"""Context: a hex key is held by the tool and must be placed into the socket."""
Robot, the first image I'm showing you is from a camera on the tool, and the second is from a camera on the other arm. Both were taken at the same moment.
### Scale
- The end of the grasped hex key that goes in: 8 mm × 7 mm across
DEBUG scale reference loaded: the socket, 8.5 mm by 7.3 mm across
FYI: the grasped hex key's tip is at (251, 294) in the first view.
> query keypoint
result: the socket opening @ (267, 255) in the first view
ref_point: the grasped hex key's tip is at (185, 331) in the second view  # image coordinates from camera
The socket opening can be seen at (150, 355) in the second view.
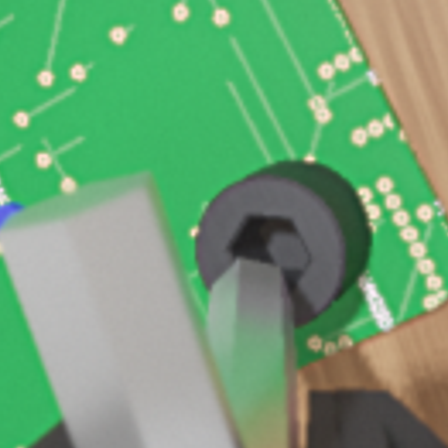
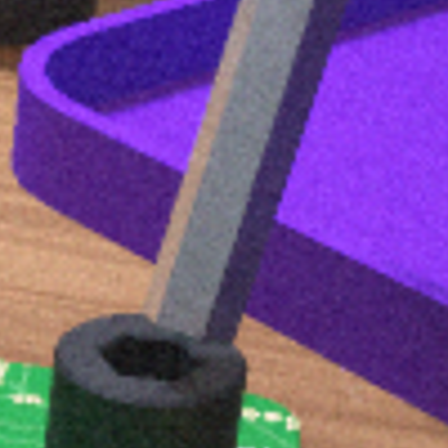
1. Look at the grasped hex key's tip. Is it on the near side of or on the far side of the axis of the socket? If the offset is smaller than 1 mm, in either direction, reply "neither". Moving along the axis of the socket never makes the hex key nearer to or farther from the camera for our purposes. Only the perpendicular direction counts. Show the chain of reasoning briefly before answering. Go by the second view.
The second view: leading end at (185, 331), socket at (150, 355)
The first view: leading end at (251, 294), socket at (267, 255)
Let g be the gap along the axis, d the offset away from the second view's camera, and s the offset to the right in the second view
s ≈ 2.5 mm
In the second view it looks 2.4 mm out along the axis: 0.88 g + 0.48 d = 2.4
In the first view it looks 3.5 mm out along the axis: 0.39 g - 0.92 d + 0.1 s = 3.5
Solving: g = 3.8 mm, d = -1.9 mm
=> near side
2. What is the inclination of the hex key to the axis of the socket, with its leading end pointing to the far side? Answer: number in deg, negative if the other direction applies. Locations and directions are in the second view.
-16
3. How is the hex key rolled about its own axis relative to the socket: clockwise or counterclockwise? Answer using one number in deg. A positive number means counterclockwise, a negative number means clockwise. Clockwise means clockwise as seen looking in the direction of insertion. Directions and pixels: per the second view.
-12
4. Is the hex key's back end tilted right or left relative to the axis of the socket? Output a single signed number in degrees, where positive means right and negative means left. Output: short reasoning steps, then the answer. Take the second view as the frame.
Leading end at (185, 331)
20 mm back along its center line: (260, 101)
If it were straight, that would be at (215, 112)
The difference has a component of 43.8 px right
At about 13.0 px/mm, that's 43.8 / 13.0 = 3.4 mm
Its back end leans asin(3.4 / 20) = 10° that way, so its leading end points left
=> 10
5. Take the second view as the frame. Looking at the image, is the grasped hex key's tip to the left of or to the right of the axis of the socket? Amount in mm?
2.5 mm right
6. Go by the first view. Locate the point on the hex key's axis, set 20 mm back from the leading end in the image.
(250, 357)
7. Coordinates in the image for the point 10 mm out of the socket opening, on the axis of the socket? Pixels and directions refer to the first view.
(233, 278)
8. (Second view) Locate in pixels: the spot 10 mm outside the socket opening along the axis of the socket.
(164, 251)
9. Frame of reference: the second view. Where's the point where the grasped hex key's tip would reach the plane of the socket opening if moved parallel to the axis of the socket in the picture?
(180, 370)
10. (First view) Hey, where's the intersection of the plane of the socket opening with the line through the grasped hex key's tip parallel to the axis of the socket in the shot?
(264, 285)
